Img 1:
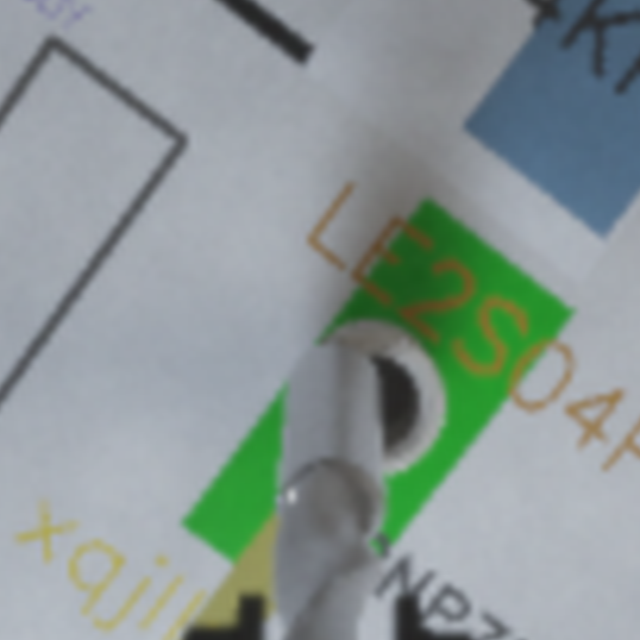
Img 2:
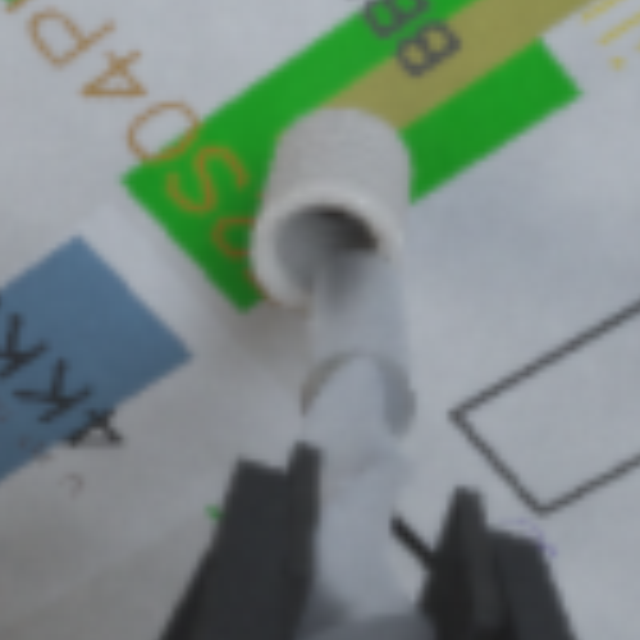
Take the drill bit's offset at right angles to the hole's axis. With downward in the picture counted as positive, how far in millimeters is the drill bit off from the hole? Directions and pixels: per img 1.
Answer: -3.0 mm
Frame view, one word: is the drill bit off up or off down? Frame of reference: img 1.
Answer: up
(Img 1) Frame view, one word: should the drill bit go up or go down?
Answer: down
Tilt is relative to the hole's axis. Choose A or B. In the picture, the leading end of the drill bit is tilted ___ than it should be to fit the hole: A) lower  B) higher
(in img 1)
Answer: B
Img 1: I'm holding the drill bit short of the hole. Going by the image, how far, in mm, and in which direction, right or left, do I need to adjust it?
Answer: 5.0 mm, right
